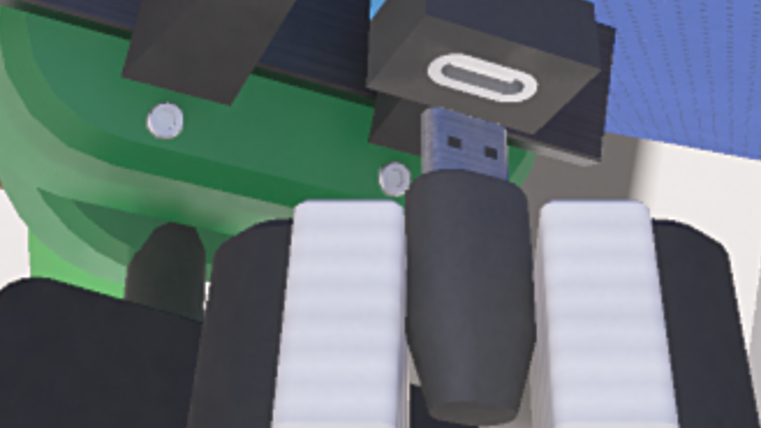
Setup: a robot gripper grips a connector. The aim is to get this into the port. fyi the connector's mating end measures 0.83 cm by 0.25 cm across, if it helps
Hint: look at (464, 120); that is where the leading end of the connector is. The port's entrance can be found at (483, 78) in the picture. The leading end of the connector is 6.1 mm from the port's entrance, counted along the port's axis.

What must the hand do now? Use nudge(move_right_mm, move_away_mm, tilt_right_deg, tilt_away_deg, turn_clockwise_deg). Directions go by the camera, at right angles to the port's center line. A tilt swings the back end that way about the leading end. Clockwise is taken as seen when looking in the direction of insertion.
nudge(1.8, 2.2, -1, -2, -3)
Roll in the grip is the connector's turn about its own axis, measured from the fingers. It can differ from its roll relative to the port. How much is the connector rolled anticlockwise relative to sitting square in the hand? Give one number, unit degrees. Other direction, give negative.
-30
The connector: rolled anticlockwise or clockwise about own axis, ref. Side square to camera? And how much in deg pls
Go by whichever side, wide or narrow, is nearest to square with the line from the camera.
Clockwise, 32 degrees
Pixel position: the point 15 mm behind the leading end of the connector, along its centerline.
(469, 283)
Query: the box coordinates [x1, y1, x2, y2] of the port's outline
[440, 61, 524, 94]
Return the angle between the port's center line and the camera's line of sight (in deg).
55 degrees
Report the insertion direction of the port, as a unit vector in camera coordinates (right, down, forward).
[-0.01, -0.73, 0.68]
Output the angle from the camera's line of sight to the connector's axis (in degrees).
59 degrees
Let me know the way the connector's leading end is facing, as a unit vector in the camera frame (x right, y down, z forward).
[-0.02, -0.76, 0.65]
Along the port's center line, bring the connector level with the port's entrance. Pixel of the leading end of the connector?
(463, 65)
